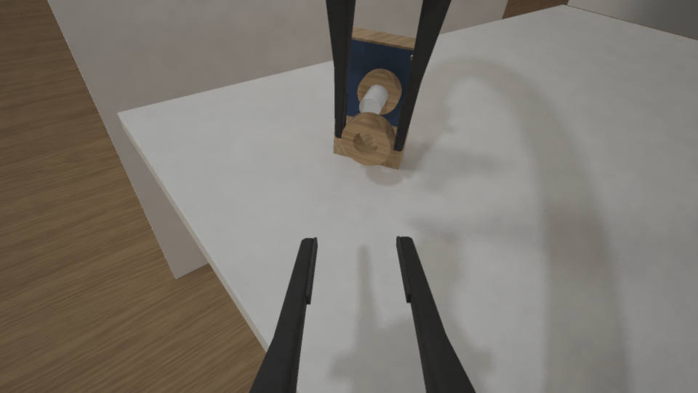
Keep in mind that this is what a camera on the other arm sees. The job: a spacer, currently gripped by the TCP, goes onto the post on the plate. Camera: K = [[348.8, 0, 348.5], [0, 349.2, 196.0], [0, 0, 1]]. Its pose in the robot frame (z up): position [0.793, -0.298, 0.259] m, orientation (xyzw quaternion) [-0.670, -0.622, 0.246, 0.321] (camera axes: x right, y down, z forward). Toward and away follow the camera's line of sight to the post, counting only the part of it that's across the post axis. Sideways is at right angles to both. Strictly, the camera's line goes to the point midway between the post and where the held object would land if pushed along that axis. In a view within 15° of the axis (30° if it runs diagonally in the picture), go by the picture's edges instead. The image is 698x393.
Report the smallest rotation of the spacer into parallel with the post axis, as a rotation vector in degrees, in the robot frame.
[-1, -2, 5]
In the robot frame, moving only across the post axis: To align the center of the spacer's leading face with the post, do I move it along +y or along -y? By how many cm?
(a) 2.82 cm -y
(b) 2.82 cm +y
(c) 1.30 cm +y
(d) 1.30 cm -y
d
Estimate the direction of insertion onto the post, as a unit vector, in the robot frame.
[-0.91, 0.41, 0.00]
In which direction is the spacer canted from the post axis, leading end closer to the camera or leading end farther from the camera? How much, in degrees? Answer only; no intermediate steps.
3 deg closer
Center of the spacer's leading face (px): [371, 135]
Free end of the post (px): [369, 108]
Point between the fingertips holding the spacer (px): [368, 143]
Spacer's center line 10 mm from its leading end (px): [367, 141]
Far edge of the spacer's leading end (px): [361, 151]
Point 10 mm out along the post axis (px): [366, 113]
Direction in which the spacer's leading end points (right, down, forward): [0.39, -0.62, 0.68]
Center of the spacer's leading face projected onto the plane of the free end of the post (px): [384, 111]
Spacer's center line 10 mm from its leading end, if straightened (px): [368, 141]
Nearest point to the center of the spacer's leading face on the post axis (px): [355, 131]
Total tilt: 5 deg
